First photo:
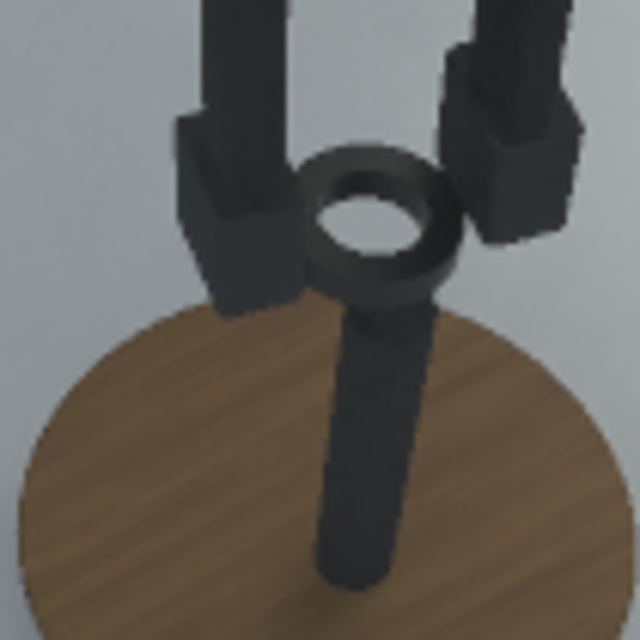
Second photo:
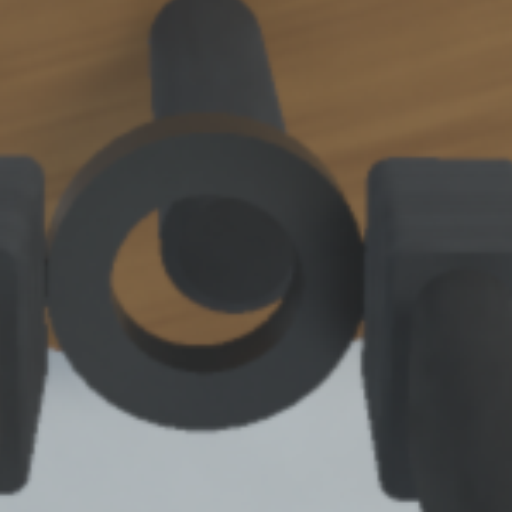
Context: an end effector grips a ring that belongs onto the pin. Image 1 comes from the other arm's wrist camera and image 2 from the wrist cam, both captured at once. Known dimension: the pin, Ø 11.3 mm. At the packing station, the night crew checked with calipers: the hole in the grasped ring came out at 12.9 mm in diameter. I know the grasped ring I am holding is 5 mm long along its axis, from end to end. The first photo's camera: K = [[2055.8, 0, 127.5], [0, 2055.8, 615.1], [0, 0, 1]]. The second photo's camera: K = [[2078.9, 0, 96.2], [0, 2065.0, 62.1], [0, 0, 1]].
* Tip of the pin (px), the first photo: x=392, y=299
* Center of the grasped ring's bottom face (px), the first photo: x=367, y=238
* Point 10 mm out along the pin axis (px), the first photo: x=400, y=242
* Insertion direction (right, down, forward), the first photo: [0.01, 0.52, 0.85]
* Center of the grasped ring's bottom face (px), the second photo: x=201, y=259
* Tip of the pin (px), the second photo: x=236, y=250
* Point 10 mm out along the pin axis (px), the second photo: x=244, y=303
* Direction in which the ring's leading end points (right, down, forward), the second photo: [-0.04, -0.28, 0.96]
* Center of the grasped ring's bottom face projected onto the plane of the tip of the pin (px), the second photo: x=196, y=215
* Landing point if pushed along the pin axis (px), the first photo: x=361, y=287
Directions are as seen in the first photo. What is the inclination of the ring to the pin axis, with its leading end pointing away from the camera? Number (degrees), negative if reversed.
-1
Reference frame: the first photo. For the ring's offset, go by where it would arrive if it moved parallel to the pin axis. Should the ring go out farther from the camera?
No
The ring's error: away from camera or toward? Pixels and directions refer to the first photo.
Away from the camera.
